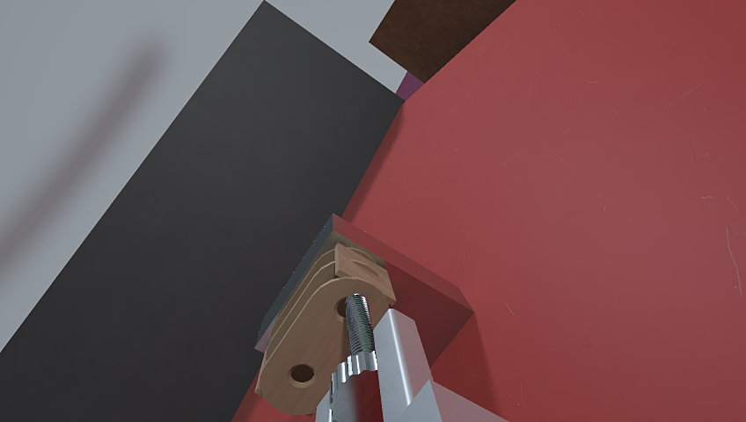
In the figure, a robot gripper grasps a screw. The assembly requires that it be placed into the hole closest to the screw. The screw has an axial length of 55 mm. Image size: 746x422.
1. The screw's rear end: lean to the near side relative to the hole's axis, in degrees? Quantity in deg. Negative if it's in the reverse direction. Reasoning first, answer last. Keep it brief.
Leading end at [356, 303]
50 mm back along its center line: [369, 389]
If it were straight, that would be at [366, 389]
The difference has a component of 0.3 px to the far side
At about 2.69 px/mm, that's 0.3 / 2.69 = 0.1 mm
Its rear end leans asin(0.1 / 50) = 0° that way
Answer: 0

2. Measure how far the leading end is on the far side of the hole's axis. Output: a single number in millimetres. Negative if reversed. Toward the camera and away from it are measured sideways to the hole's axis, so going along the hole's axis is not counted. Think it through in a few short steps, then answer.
Leading end at [356, 303], hole at [348, 310]
Gap along the axis ≈ 3.2 mm
Pushed straight in, it lands at [355, 299]
Its miss has a component of 10.0 px to the near side
Scale that way ≈ 2.01 px/mm
Offset = 10.0 / 2.01 = 5.0 mm
Answer: -5.0
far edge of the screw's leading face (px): [357, 312]
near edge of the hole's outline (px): [347, 299]
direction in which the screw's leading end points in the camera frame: [-0.12, -0.29, 0.95]
